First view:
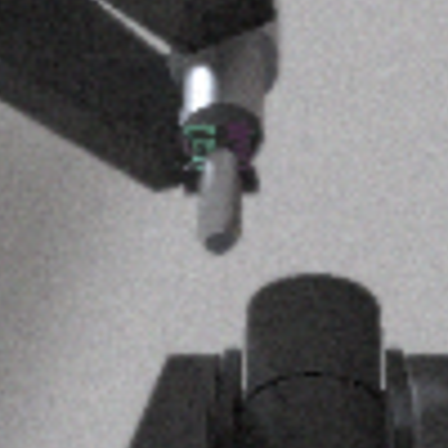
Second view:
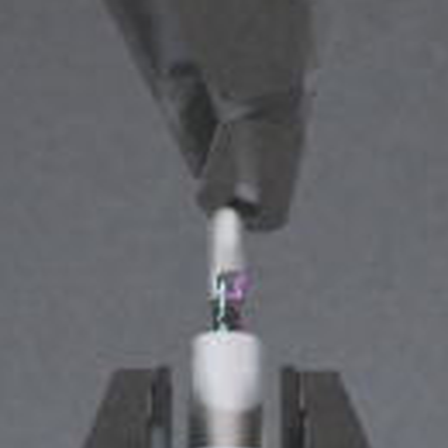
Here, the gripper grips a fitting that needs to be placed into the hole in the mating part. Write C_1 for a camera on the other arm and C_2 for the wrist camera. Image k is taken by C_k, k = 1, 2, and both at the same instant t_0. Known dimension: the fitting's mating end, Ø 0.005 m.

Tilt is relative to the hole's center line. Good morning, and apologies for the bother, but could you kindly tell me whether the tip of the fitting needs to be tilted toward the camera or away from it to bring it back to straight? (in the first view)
Away
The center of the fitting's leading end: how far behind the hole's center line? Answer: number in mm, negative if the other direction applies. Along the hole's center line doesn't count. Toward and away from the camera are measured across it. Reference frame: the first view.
-2.4
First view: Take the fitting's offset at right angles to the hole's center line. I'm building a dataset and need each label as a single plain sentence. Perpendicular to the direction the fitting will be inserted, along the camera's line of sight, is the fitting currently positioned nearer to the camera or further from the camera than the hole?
It is positioned nearer to the camera.
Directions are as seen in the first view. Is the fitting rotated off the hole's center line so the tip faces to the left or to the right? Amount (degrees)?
Right, 1 degree
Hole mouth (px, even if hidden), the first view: (313, 313)
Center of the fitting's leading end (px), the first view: (218, 244)
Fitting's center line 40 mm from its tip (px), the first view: (225, 52)
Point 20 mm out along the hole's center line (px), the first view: (313, 172)
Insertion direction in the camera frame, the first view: [0.00, 0.75, -0.66]
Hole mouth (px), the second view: (242, 208)
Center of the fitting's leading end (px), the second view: (226, 213)
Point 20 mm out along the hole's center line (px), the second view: (211, 322)
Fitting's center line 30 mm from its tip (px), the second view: (226, 411)
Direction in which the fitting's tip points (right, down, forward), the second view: [0.01, -0.88, 0.48]
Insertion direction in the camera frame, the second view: [0.24, -0.85, 0.47]
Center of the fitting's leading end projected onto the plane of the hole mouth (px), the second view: (237, 171)
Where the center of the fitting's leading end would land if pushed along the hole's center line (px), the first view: (216, 298)
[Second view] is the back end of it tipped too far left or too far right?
right
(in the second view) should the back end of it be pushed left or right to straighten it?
left
